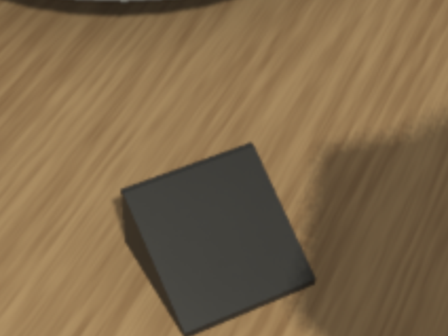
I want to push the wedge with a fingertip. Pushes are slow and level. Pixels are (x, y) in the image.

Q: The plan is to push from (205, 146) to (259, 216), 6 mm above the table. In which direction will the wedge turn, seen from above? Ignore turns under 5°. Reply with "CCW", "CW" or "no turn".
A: CW
